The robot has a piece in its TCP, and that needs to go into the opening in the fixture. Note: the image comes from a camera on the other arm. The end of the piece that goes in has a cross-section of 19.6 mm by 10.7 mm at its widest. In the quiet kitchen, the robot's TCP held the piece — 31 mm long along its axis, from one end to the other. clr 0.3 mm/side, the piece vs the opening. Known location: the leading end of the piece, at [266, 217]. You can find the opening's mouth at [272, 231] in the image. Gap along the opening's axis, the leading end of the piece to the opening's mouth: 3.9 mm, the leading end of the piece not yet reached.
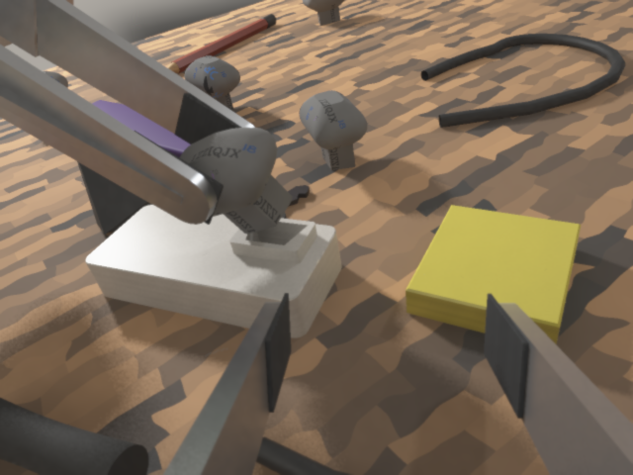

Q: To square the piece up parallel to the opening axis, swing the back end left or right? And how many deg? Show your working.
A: Leading end at [266, 217]
30 mm back along its center line: [198, 153]
If it were straight, that would be at [244, 131]
The difference has a component of 49.6 px left
At about 3.55 px/mm, that's 49.6 / 3.55 = 14.0 mm
Its back end leans asin(14.0 / 30) = 28° that way, so its leading end points right
So: 28 degrees right
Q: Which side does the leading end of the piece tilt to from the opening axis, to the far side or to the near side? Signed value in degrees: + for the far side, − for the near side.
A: 0
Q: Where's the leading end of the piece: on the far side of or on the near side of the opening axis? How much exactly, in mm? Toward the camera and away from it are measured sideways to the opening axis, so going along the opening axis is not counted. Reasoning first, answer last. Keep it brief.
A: Leading end at [266, 217], opening at [272, 231]
Gap along the axis ≈ 3.9 mm
Pushed straight in, it lands at [268, 227]
Its miss has a component of 5.0 px to the far side
Scale that way ≈ 1.75 px/mm
Offset = 5.0 / 1.75 = 2.9 mm
So: 2.9 mm to the far side
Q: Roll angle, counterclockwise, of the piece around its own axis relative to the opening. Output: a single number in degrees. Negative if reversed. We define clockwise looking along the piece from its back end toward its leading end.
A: +2
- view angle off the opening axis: 56 degrees
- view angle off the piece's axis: 62 degrees
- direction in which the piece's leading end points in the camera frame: [0.58, 0.59, 0.56]
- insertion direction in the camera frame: [0.15, 0.79, 0.59]
